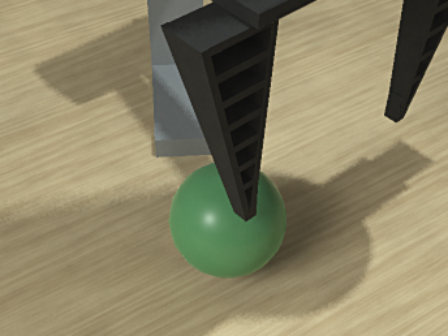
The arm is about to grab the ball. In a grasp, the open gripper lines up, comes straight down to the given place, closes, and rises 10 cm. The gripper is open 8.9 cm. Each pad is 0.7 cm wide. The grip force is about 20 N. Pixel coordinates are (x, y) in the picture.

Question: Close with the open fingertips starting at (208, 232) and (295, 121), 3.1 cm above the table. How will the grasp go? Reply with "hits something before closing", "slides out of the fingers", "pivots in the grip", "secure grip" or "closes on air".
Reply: hits something before closing
